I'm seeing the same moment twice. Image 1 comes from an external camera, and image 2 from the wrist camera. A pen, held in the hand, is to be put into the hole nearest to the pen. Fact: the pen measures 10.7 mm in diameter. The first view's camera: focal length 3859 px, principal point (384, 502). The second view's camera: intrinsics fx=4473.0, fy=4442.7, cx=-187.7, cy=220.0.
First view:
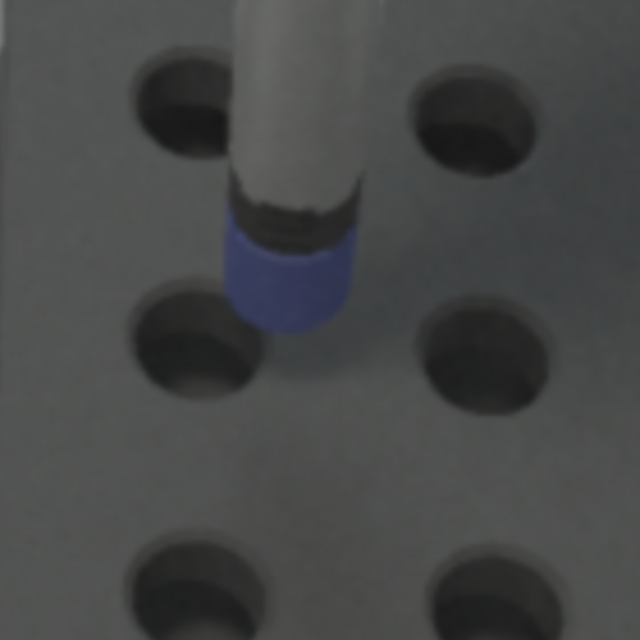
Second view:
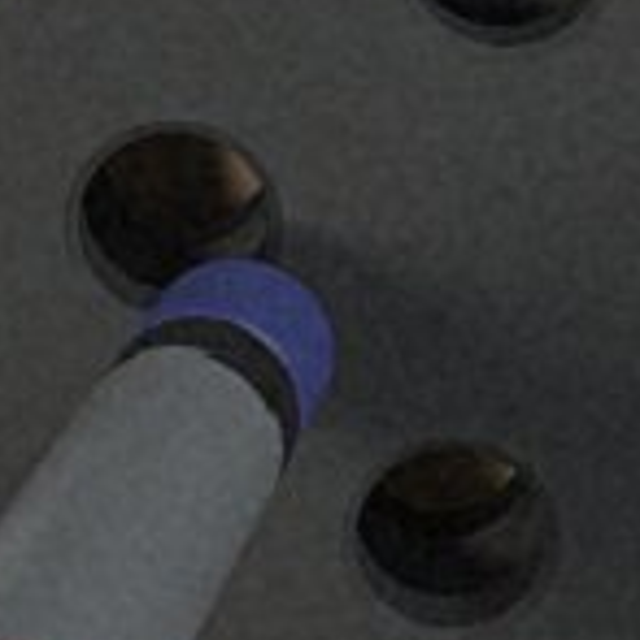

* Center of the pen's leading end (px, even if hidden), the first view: (286, 282)
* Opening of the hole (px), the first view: (199, 339)
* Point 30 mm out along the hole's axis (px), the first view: (239, 135)
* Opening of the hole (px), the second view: (173, 227)
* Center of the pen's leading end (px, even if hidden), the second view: (241, 347)
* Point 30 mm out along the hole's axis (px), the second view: (153, 355)
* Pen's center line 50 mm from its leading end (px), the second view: (75, 611)
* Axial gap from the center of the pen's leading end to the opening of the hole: 10 mm
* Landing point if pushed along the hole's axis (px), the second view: (244, 307)
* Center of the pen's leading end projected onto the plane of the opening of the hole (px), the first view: (273, 343)

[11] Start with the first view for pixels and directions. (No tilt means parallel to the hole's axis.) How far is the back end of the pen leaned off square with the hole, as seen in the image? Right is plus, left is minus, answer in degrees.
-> -4°

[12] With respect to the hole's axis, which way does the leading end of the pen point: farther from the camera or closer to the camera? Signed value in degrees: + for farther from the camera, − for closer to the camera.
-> 7

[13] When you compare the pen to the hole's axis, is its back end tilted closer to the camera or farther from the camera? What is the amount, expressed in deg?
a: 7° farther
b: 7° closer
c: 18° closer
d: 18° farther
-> b

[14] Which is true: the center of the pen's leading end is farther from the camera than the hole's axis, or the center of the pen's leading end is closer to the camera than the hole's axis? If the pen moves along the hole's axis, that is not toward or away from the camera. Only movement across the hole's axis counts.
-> Farther

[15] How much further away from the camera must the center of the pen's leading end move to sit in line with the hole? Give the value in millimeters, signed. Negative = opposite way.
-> -1
